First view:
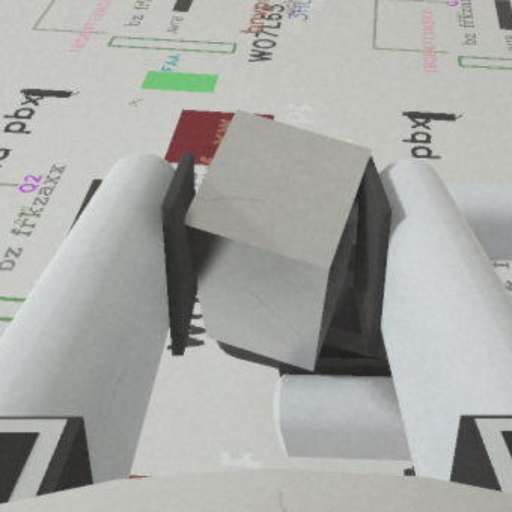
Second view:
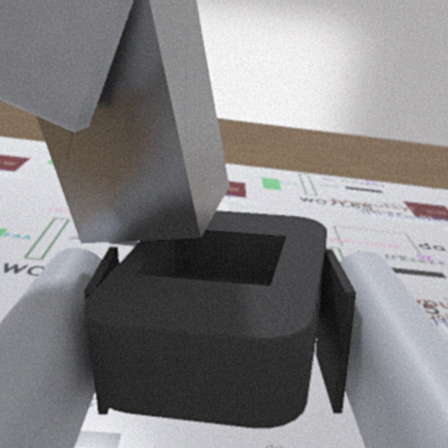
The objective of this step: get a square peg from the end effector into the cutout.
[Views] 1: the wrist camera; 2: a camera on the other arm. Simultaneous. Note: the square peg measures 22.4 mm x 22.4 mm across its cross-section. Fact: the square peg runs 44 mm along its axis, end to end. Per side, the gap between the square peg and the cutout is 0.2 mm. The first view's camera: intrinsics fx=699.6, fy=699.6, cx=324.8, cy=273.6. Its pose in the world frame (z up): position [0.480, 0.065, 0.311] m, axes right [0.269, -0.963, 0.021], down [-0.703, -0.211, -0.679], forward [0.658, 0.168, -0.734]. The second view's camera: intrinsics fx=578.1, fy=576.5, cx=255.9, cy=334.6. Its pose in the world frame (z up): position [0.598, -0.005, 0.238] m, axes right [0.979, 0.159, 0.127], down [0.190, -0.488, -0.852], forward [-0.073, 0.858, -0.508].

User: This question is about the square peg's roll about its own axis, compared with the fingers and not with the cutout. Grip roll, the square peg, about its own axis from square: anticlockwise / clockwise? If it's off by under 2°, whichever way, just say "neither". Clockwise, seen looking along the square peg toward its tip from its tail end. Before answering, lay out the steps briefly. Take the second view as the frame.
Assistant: Across its tip, its midline runs from (105, 216) to (216, 209)
Square in the fingers, that would run from (100, 224) to (217, 202)
So it's rolled about 19° clockwise
=> clockwise
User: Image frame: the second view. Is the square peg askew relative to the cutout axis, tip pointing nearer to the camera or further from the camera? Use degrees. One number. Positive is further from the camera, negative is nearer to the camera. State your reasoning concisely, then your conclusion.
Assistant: Tip at (159, 213)
20 mm back along its center line: (131, 103)
If it were straight, that would be at (151, 100)
The difference has a component of 1.2 px nearer to the camera
At about 1.03 px/mm, that's 1.2 / 1.03 = 1.2 mm
Its tail end leans asin(1.2 / 20) = 3° that way, so its tip points further from the camera
=> 3
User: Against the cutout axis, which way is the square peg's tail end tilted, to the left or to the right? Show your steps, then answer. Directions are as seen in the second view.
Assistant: Tip at (159, 213)
20 mm back along its center line: (131, 103)
If it were straight, that would be at (151, 100)
The difference has a component of 19.9 px to the left
At about 5.98 px/mm, that's 19.9 / 5.98 = 3.3 mm
Its tail end leans asin(3.3 / 20) = 9° that way, so its tip points to the right
=> left
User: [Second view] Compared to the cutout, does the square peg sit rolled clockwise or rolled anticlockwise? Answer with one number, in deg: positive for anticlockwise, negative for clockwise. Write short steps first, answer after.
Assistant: Across its tip, its midline runs from (105, 216) to (216, 209)
Matched to the cutout, that would run from (104, 217) to (216, 209)
So it's rolled about 1° clockwise
=> -1
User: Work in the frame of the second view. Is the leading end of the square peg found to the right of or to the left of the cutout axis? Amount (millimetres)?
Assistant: 10.2 mm left
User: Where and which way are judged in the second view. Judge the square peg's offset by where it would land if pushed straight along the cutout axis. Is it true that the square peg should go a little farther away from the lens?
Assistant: No
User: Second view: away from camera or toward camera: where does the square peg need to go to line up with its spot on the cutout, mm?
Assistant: toward camera, 9.3 mm
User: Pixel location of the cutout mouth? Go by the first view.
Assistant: (323, 279)
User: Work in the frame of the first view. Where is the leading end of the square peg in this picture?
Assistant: (278, 305)
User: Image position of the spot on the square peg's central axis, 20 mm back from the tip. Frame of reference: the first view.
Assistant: (279, 260)
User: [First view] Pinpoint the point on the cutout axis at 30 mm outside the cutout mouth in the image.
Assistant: (324, 184)
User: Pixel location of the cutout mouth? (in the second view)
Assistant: (217, 253)
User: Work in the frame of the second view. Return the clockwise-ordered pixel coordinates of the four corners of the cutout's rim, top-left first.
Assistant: (173, 227), (286, 235), (270, 286), (135, 274)
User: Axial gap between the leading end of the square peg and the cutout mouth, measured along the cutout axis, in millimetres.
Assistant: 4.6 mm
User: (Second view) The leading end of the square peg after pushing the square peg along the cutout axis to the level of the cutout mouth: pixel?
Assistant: (161, 236)
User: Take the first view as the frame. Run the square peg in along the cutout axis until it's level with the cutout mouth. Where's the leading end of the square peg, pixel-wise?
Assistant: (279, 317)
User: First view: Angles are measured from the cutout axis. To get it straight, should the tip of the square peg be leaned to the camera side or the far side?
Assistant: Lean it 10° to the camera side.
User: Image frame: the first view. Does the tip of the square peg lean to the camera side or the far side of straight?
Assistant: It leans to the far side, by 10°.
